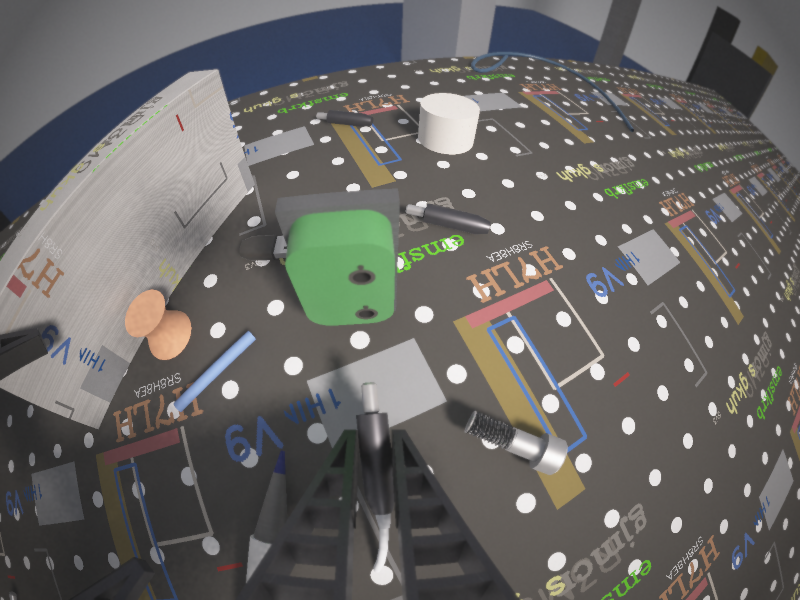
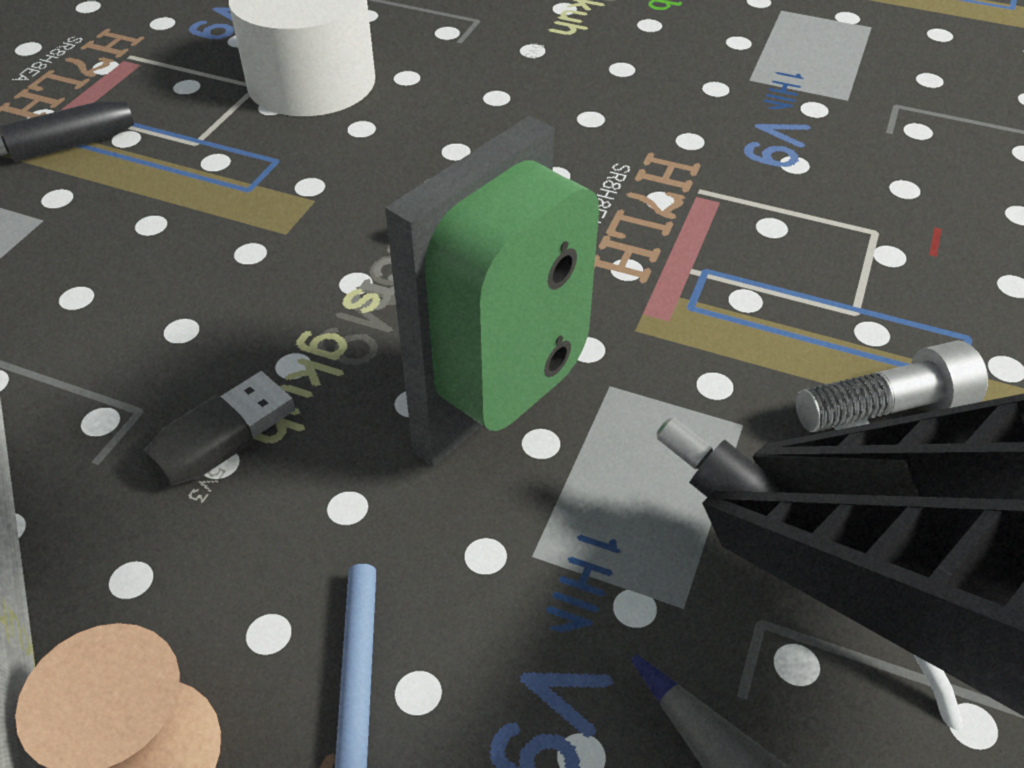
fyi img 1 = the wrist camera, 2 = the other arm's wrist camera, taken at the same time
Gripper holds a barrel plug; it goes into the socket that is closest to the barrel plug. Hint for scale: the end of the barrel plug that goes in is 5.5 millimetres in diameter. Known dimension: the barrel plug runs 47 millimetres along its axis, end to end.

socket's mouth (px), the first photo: (366, 313)
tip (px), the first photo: (368, 382)
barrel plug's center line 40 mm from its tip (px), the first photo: (380, 494)
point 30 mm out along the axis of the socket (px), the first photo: (370, 390)
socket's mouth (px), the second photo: (557, 358)
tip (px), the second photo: (662, 425)
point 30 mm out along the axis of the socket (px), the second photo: (675, 432)
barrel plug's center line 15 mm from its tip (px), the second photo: (723, 474)
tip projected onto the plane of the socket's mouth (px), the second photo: (555, 359)
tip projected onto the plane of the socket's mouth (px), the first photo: (365, 313)
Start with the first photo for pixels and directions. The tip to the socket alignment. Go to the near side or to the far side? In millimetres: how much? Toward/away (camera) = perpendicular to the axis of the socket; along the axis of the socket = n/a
far side, 0.3 mm
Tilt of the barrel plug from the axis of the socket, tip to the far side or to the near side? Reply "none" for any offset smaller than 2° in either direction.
near side
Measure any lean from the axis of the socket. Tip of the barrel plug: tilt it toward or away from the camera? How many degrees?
Away, 13°
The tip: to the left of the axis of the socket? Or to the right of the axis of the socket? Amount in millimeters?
left, 0.6 mm
